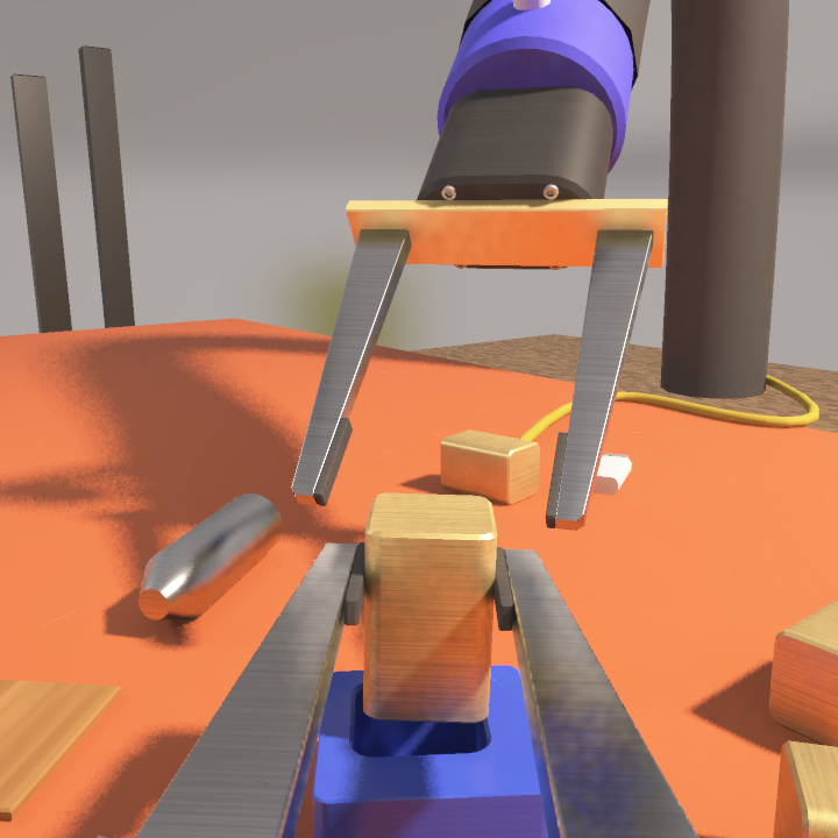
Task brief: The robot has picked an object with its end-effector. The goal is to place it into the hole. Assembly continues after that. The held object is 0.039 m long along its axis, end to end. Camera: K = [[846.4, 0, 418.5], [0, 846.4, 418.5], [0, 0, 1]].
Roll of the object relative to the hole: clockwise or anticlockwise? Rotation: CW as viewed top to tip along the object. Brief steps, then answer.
Across its tip, its midline runs from (370, 688) to (482, 692)
Matched to the hole, that would run from (370, 690) to (481, 689)
So it's rolled about 4° clockwise
Answer: clockwise
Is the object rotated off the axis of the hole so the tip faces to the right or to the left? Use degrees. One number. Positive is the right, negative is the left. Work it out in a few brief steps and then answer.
Tip at (426, 690)
30 mm back along its center line: (430, 555)
If it were straight, that would be at (424, 555)
The difference has a component of 5.7 px to the right
At about 4.97 px/mm, that's 5.7 / 4.97 = 1.1 mm
Its top leans asin(1.1 / 30) = 2° that way, so its tip points to the left
Answer: -2
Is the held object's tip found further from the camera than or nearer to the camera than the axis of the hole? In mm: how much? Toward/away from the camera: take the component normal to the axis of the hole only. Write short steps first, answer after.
Tip at (426, 690), hole at (418, 714)
Gap along the axis ≈ 4.1 mm
Pushed straight in, it lands at (426, 707)
Its miss has a component of 6.1 px further from the camera
Scale that way ≈ 2.68 px/mm
Offset = 6.1 / 2.68 = 2.3 mm
Answer: further, 2.3 mm
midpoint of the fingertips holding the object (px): (430, 556)
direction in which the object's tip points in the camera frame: [-0.03, 0.97, 0.22]
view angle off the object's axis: 59 degrees
